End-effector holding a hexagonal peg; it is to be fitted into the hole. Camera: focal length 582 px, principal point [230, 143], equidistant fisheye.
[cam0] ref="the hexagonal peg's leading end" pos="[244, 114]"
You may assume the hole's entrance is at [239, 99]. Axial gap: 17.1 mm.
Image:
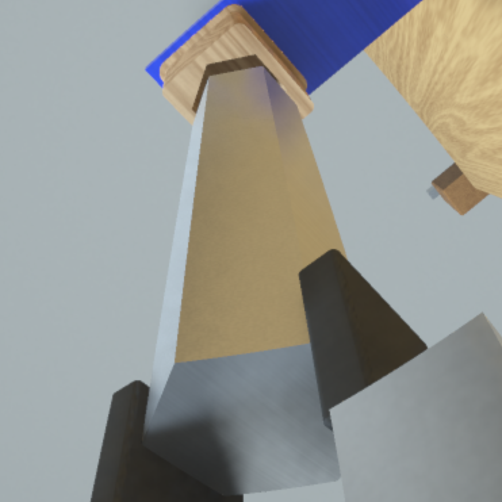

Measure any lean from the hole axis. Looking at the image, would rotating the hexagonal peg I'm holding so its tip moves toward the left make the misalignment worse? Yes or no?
No

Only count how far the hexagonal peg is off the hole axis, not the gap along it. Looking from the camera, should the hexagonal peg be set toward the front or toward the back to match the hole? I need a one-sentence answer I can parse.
It should be set toward the back.

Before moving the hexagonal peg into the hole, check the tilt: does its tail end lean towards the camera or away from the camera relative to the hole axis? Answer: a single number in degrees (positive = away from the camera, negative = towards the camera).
-1

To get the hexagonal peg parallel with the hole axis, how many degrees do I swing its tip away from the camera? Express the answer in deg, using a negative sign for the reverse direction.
-1
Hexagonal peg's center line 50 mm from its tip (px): [250, 204]
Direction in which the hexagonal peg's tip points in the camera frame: [0.00, -0.37, 0.93]
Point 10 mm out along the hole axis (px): [242, 110]
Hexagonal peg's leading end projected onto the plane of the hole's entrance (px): [239, 95]
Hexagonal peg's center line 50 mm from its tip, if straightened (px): [267, 204]
